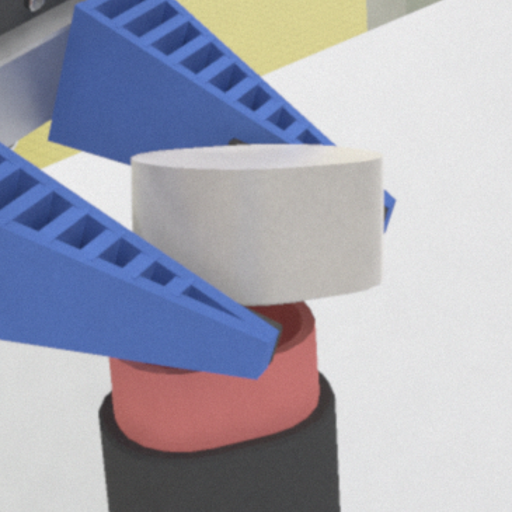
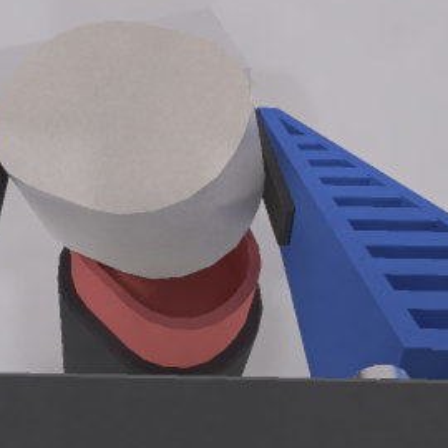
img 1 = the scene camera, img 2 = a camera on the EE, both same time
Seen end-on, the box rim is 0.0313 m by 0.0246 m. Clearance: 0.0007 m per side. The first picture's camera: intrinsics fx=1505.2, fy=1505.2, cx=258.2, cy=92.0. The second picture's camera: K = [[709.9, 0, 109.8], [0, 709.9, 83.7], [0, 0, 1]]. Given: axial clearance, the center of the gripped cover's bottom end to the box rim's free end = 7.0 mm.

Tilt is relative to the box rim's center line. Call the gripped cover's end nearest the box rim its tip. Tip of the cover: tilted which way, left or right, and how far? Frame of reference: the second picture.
15.3° to the right
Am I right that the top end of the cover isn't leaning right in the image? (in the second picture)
Yes
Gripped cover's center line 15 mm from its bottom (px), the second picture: [121, 122]
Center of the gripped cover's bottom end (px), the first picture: [258, 282]
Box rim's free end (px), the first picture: [210, 326]
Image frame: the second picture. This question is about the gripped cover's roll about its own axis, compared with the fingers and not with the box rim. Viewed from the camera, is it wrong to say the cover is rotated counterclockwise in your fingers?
Yes
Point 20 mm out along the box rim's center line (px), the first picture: [201, 204]
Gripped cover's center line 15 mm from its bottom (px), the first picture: [258, 181]
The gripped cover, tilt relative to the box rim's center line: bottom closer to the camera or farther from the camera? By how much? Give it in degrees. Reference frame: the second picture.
Farther, 6.3°
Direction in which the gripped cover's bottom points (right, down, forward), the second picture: [0.26, 0.63, 0.73]
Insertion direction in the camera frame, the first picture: [0.06, 0.94, 0.34]
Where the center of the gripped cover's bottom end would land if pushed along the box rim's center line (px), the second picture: [142, 203]
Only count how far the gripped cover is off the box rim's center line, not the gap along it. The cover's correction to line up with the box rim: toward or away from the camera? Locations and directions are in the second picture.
Toward
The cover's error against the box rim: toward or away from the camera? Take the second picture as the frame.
Away
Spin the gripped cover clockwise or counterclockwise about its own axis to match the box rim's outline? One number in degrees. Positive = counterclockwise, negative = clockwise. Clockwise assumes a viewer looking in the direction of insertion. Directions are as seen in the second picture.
-16.2
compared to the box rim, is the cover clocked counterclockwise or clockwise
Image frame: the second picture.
counterclockwise
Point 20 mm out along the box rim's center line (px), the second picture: [174, 160]
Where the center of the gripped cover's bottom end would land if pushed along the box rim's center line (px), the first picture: [261, 323]
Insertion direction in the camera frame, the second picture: [-0.02, 0.70, 0.71]
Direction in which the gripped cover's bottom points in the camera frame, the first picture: [0.00, 1.00, 0.06]
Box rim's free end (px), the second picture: [164, 239]
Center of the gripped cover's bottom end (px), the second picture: [144, 178]
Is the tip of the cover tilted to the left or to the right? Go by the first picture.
The tip is tilted to the left.
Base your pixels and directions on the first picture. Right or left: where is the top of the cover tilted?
right
